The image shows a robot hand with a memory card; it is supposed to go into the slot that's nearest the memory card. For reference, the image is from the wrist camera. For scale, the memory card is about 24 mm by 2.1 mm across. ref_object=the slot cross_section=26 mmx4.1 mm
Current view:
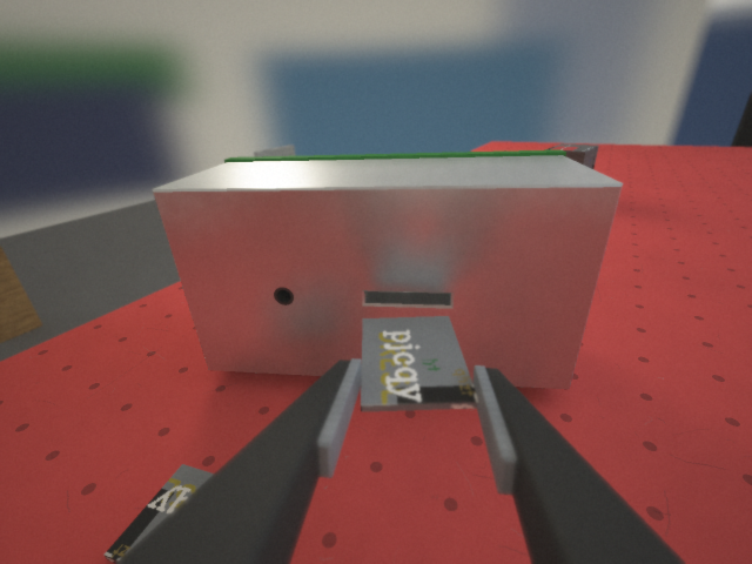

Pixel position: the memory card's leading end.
(405, 320)
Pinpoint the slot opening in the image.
(407, 299)
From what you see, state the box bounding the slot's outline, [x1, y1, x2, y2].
[364, 292, 451, 306]
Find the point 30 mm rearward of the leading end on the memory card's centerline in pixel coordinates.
(418, 399)
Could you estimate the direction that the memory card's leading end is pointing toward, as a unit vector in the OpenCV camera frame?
[-0.02, -0.46, 0.89]
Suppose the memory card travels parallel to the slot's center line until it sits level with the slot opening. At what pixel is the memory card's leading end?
(407, 303)
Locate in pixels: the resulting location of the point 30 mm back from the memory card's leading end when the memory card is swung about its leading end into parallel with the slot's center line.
(398, 398)
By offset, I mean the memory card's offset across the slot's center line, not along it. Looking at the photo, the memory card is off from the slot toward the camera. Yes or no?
No
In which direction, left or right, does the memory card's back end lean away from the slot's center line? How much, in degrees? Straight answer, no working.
Right, 7.9 deg
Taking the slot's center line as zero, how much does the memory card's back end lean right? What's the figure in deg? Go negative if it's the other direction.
+7.9
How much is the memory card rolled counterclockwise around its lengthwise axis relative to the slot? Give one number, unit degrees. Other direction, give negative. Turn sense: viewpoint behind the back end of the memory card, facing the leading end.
-0.7
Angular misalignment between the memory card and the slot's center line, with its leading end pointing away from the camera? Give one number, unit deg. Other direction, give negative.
0.0
